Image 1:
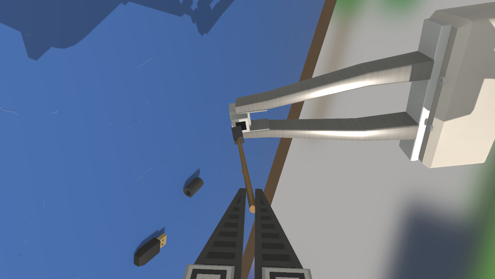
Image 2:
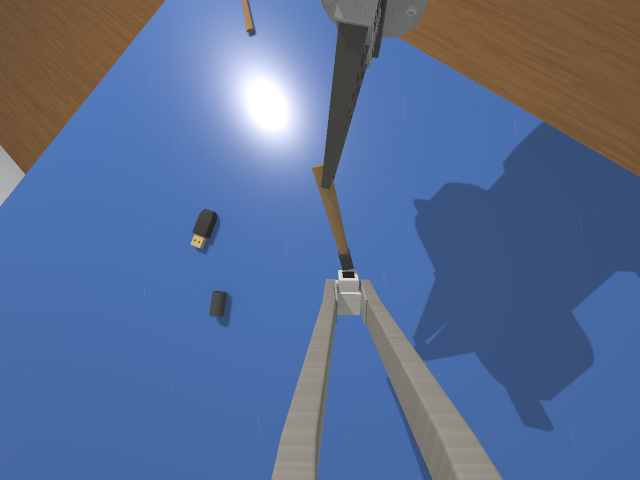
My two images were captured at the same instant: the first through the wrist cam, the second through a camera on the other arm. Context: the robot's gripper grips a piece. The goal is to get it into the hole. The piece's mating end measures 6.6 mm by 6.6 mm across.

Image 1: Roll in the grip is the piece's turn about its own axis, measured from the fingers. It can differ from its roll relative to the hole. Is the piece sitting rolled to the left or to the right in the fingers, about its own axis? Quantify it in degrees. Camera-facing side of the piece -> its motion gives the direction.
8 degrees left

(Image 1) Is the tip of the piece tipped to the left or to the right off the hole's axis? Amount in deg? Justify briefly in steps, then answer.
Tip at [236, 129]
50 mm back along its center line: [249, 192]
If it were straight, that would be at [239, 178]
The difference has a component of 9.7 px to the right
At about 1.84 px/mm, that's 9.7 / 1.84 = 5.3 mm
Its back end leans asin(5.3 / 50) = 6° that way, so its tip points to the left
So: 6 degrees left

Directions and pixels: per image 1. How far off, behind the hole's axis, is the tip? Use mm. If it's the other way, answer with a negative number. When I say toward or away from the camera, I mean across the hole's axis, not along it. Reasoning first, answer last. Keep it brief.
Image 1: tip at [236, 129], hole at [241, 126]
Image 2: tip at [347, 266], hole at [348, 274]
Let g be the gap along the axis, d the offset away from image 1's camera, and s the offset to the right in image 1
s ≈ -3.1 mm
In image 1 it looks 2.2 mm out along the axis: 0.5 g + 0.86 d + 0.01 s = 2.2
In image 2 it looks 4.6 mm out along the axis: 0.85 g - 0.01 d - 0.53 s = 4.6
Solving: g = 3.5 mm, d = 0.6 mm
So: +0.6

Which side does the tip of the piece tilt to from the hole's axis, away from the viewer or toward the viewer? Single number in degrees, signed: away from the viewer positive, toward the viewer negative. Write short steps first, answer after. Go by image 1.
Tip at [236, 129]
50 mm back along its center line: [249, 192]
If it were straight, that would be at [239, 178]
The difference has a component of 17.4 px away from the viewer
At about 1.37 px/mm, that's 17.4 / 1.37 = 12.7 mm
Its back end leans asin(12.7 / 50) = 15° that way, so its tip points toward the viewer
So: -15

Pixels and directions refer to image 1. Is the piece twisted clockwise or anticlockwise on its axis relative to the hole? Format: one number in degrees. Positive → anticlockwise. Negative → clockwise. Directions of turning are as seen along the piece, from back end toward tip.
+1
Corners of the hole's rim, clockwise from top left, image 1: [235, 122], [245, 121], [246, 129], [236, 131]
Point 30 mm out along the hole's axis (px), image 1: [243, 151]
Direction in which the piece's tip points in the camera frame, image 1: [-0.17, -0.73, 0.66]
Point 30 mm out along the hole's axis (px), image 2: [350, 226]
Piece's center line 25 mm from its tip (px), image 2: [337, 229]
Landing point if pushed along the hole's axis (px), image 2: [347, 271]
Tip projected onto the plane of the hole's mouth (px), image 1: [236, 127]
